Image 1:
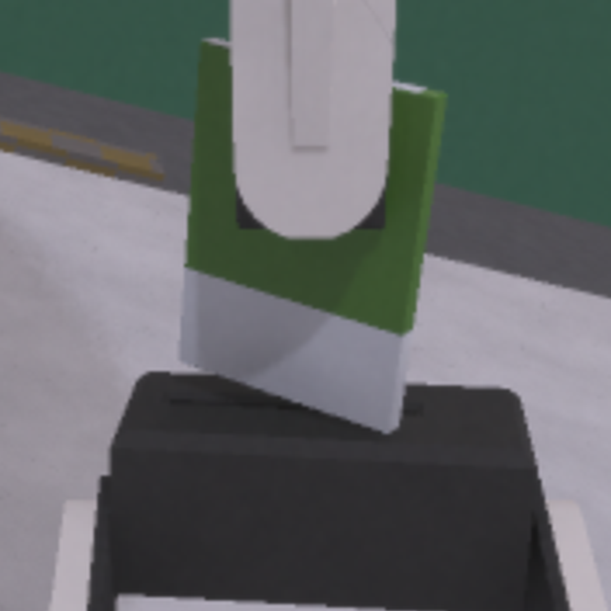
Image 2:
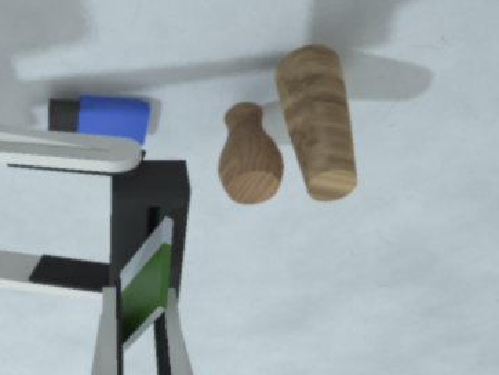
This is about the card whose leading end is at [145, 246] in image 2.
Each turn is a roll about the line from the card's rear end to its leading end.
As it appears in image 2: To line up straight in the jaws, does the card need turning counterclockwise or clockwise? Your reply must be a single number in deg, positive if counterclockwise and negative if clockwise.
28
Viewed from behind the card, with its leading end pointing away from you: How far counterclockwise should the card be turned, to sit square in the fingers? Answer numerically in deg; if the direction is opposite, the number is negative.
28
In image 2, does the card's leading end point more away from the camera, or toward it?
Away
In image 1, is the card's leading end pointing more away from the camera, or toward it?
Away
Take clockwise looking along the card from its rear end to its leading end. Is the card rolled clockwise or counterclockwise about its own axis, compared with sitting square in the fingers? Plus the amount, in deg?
Clockwise, 28 degrees
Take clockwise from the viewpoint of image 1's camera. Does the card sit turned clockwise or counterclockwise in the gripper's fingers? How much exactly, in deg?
Clockwise, 28 degrees
